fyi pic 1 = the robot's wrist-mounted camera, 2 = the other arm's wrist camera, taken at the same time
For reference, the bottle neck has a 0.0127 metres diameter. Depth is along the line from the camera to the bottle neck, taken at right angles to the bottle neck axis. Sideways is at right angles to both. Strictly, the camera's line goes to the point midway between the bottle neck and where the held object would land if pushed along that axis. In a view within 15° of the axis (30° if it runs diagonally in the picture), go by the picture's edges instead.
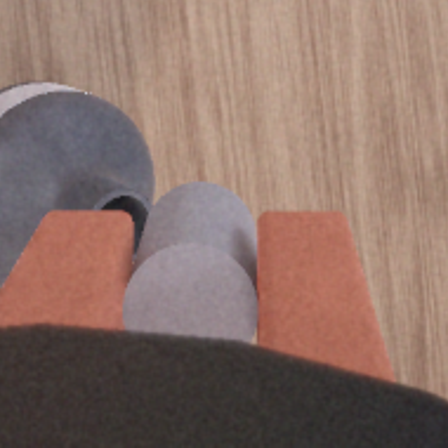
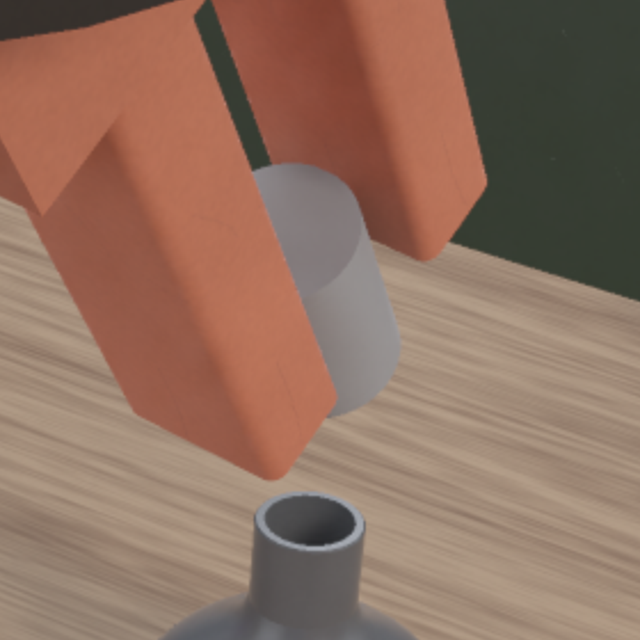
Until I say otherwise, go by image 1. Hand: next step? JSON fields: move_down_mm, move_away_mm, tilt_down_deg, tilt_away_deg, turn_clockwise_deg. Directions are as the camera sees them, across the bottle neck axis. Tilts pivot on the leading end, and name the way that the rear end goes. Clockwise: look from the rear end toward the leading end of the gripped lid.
{"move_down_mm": 4.4, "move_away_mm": -2.0, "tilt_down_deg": -21, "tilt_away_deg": 26, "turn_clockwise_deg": 0}
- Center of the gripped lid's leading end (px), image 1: (200, 237)
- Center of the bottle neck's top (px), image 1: (121, 228)
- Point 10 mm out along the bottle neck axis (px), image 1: (148, 244)
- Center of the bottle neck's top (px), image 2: (310, 520)
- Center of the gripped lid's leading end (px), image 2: (325, 353)
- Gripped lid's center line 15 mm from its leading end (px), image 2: (297, 279)
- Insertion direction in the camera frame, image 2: [-0.07, 0.81, 0.58]
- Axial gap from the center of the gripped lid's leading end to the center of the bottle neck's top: 18.9 mm
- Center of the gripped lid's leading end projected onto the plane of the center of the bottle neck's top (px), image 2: (313, 497)
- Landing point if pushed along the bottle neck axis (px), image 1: (143, 208)
